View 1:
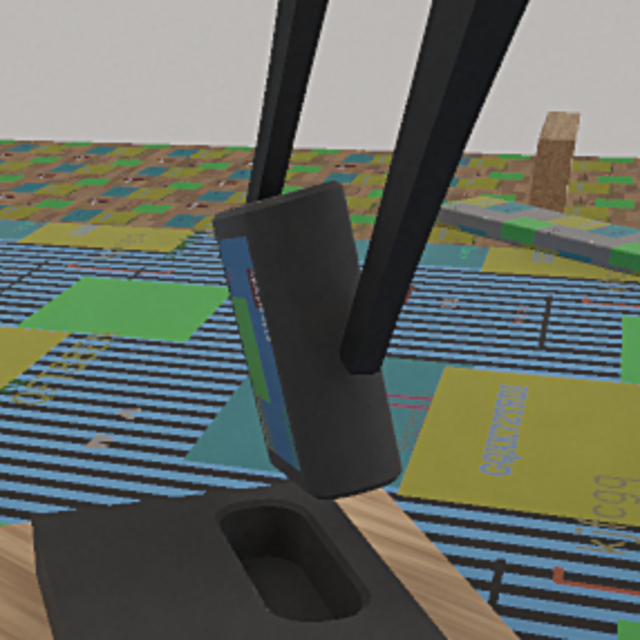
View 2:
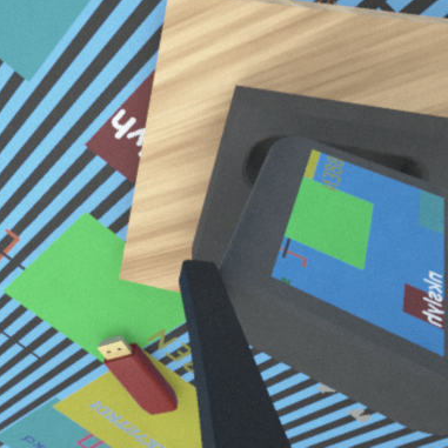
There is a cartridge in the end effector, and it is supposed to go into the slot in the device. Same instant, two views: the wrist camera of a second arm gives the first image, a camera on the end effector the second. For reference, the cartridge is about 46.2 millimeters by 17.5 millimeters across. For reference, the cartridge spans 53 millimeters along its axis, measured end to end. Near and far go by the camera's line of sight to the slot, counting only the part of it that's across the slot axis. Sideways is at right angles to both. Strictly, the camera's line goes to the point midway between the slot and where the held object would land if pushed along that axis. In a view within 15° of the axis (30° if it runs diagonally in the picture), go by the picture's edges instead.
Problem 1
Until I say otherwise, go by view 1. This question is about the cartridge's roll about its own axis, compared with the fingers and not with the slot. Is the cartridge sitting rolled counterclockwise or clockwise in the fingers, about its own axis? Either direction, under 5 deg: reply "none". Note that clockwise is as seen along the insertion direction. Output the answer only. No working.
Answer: none
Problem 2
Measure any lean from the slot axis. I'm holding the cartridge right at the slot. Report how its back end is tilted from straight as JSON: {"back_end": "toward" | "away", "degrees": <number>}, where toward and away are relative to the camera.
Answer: {"back_end": "away", "degrees": 12}
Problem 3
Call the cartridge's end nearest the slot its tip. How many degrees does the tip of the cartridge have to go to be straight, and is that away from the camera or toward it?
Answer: 12°, away from the camera
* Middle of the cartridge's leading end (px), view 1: (332, 470)
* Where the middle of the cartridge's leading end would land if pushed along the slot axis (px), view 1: (326, 550)
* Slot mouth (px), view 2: (331, 176)
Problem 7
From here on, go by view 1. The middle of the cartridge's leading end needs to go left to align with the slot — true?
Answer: Yes
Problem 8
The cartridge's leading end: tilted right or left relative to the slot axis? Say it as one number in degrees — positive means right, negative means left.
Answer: +16
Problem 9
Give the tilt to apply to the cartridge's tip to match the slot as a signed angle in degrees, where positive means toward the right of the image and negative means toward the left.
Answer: -16°
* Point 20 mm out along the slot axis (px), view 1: (291, 465)
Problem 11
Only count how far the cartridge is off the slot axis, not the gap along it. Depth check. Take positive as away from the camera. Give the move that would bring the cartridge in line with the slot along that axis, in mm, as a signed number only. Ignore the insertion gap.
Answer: -2.7
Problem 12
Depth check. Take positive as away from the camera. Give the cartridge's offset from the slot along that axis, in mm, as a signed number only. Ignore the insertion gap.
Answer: +2.7
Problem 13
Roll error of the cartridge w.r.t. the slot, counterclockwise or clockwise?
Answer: Clockwise
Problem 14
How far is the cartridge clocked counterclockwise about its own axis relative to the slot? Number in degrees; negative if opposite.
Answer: -4
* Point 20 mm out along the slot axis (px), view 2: (348, 216)
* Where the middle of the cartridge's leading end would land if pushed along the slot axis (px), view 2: (342, 152)
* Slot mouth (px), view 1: (287, 554)
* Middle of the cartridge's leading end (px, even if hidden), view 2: (359, 185)
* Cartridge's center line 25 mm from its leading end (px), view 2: (346, 254)
